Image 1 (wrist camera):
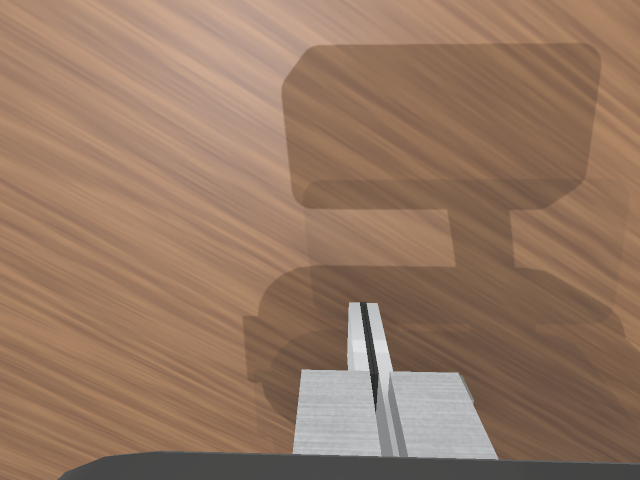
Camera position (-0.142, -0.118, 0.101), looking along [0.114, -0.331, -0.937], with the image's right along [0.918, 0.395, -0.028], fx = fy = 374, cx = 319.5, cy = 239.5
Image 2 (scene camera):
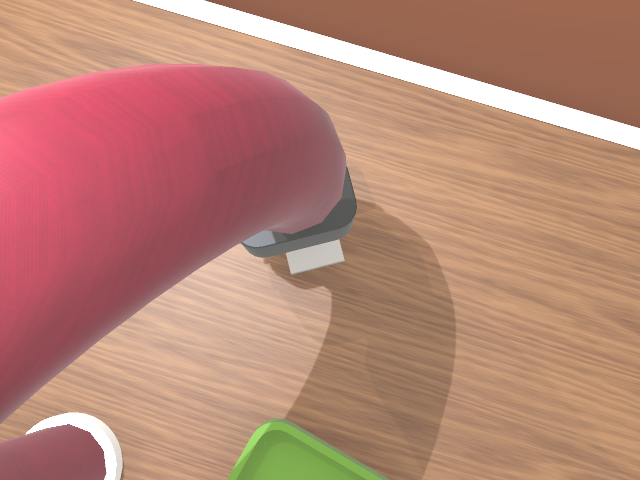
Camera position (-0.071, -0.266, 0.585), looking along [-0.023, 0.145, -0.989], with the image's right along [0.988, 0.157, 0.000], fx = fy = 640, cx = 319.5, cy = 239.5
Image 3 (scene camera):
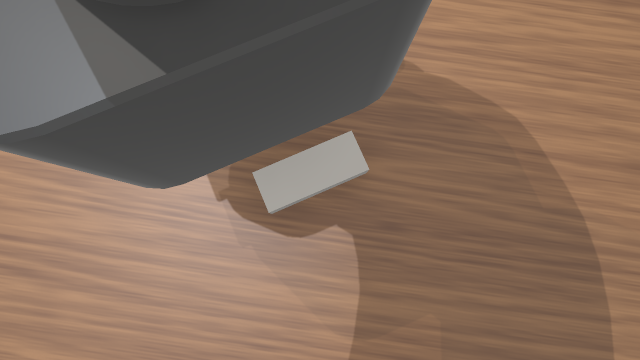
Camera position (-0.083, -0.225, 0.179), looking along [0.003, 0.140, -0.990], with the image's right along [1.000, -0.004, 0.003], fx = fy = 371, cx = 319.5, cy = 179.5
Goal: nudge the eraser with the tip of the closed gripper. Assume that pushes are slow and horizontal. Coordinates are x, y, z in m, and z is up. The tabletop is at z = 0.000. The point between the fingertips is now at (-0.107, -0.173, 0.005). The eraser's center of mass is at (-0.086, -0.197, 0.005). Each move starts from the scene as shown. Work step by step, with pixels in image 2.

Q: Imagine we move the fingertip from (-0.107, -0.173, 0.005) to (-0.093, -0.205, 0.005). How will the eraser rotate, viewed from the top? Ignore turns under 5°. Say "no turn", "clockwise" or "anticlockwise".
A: Center of mass: (315, 257)
Path: (297, 227) to (306, 263)
Looking along the push, its line passes 0.009 m right of the center of mass.
Pushing on the right turns it counterclockwise.
Answer: anticlockwise

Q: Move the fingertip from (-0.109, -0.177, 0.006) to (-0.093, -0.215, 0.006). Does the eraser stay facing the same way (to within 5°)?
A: Center of mass: (315, 257)
Path: (294, 230) to (305, 274)
Looking along the push, its line passes 0.013 m right of the center of mass.
Pushing on the right turns it counterclockwise.
Answer: No

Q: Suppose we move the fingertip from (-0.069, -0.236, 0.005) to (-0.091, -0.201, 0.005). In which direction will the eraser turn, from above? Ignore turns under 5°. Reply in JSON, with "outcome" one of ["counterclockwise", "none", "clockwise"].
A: Center of mass: (315, 257)
Path: (326, 302) to (309, 260)
Looking along the push, its line passes 0.006 m left of the center of mass.
Pushing on the left turns it clockwise.
Answer: {"outcome": "clockwise"}
